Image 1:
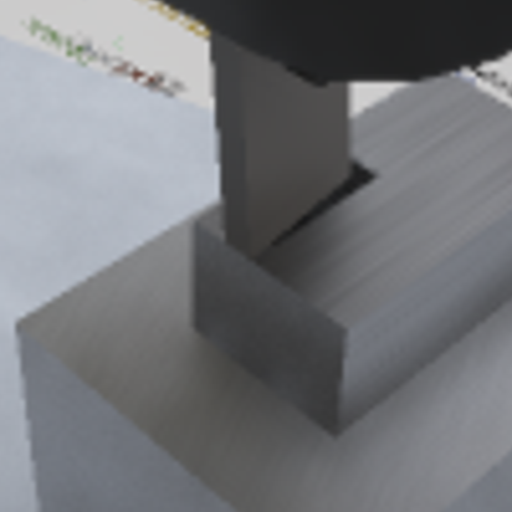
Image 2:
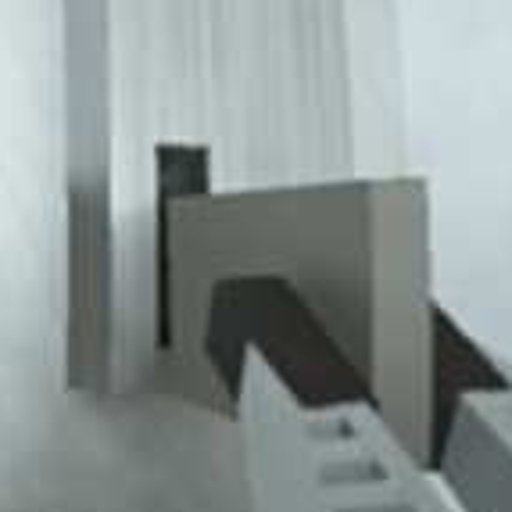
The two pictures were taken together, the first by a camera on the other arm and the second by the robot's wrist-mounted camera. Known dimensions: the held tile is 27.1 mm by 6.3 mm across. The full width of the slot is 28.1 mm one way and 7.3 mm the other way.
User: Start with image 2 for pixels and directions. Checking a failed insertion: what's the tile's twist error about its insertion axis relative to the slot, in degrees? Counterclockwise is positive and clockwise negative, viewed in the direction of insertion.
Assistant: 3°
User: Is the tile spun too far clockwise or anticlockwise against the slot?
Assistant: anticlockwise
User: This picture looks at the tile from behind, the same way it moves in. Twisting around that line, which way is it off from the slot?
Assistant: Counterclockwise.
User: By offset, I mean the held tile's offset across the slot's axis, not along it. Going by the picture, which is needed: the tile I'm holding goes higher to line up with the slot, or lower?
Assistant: higher
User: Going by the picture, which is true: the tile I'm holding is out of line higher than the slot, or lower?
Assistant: lower
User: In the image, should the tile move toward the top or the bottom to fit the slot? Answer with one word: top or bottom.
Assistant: top
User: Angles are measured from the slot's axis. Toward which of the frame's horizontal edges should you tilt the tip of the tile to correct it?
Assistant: Toward the bottom edge
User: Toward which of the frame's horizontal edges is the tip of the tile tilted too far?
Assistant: Toward the top edge
